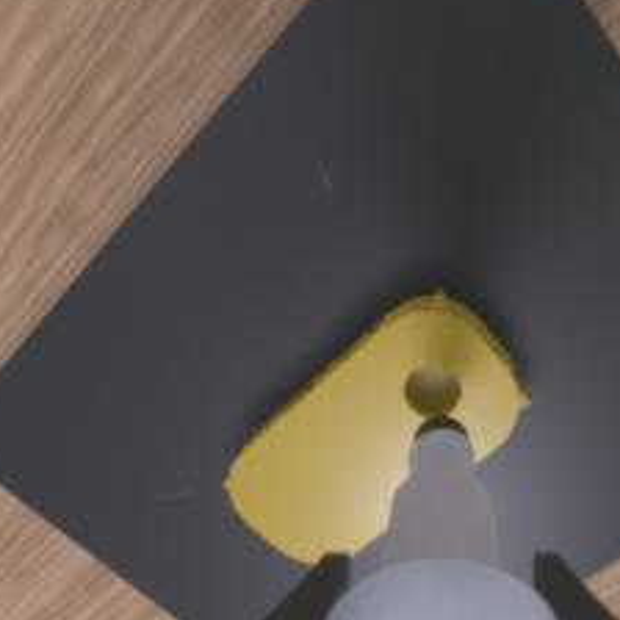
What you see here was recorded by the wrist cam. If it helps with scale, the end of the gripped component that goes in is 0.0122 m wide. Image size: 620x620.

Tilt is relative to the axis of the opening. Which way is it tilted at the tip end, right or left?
left
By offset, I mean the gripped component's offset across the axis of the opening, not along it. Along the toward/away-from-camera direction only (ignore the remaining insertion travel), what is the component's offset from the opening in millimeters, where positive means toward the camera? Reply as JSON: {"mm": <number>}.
{"mm": -3.4}
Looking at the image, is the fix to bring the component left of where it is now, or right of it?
The fix is to bring it left.
